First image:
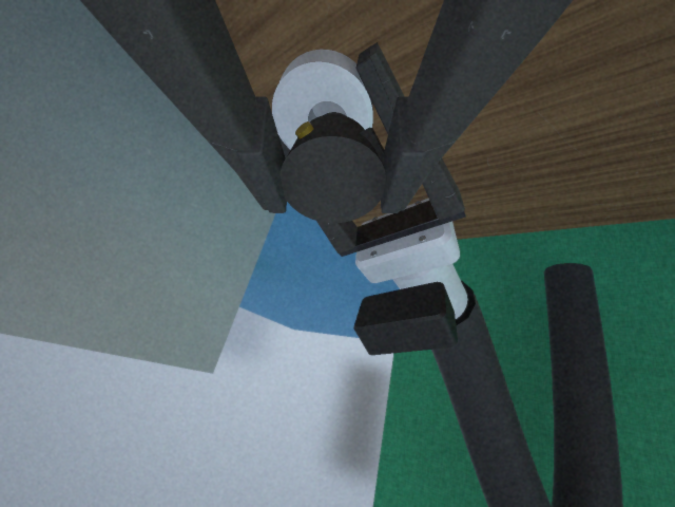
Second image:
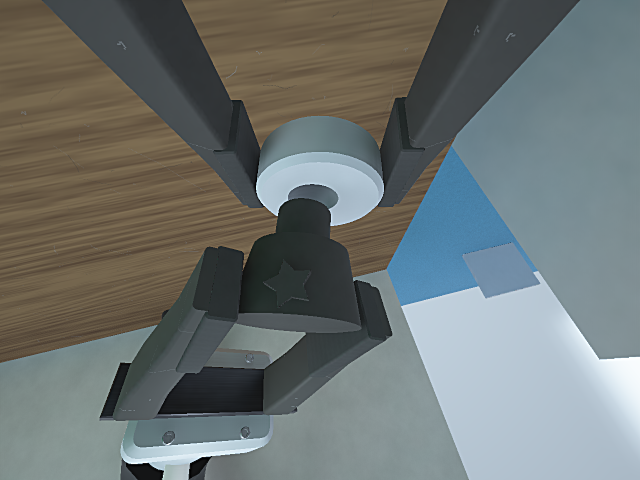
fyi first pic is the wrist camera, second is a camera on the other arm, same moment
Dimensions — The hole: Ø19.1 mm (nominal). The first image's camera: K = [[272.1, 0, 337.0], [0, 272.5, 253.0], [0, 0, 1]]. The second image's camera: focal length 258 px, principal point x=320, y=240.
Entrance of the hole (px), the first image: x=327, y=122
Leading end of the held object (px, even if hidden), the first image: x=334, y=131
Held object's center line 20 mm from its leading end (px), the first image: x=333, y=157
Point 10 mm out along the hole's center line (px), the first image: x=325, y=133
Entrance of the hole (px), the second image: x=313, y=199
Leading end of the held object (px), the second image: x=305, y=212
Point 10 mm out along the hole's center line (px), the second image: x=312, y=222
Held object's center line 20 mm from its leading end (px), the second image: x=299, y=264
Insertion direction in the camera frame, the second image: [0.01, -0.92, 0.40]
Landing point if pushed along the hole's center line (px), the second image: x=305, y=195
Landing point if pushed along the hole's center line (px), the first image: x=335, y=123

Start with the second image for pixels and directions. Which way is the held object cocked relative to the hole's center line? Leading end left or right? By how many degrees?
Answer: 3° right

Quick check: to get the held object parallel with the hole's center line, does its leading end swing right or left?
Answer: Left

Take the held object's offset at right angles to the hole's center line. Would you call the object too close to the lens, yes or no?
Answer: Yes

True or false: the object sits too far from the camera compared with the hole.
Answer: False

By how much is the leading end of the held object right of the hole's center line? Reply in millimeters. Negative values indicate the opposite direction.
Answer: -2.8

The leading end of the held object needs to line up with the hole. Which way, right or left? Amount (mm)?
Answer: 2.8 mm right

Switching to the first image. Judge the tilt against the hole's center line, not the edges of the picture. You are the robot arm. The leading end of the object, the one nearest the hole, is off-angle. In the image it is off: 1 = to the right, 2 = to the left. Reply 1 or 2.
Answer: 2

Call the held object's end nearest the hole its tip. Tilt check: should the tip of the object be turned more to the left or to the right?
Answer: right
